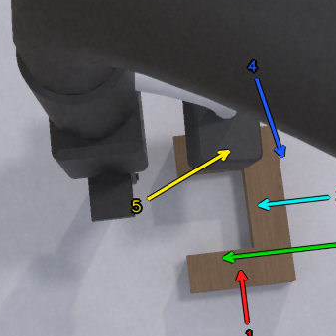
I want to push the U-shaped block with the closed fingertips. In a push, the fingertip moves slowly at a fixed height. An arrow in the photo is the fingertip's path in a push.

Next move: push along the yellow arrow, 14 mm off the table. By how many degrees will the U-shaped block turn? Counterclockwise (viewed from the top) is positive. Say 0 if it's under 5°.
-27
